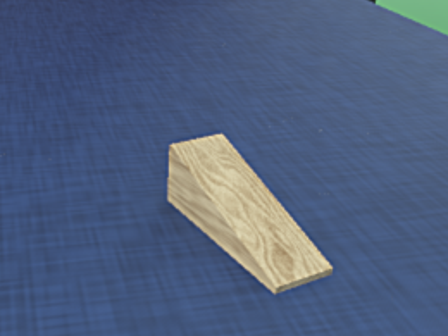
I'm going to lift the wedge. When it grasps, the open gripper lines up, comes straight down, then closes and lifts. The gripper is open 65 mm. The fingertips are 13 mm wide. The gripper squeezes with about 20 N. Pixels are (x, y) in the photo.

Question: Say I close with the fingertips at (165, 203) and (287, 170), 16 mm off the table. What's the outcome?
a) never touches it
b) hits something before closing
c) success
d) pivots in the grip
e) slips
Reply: c
